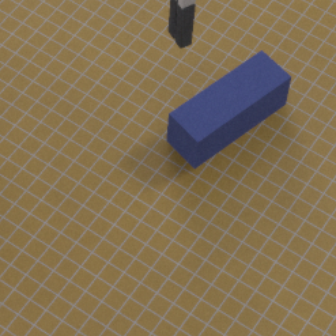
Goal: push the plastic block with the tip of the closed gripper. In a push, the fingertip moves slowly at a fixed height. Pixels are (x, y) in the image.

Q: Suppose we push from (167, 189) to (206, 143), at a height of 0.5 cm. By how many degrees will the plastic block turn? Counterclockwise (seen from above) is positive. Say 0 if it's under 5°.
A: 0
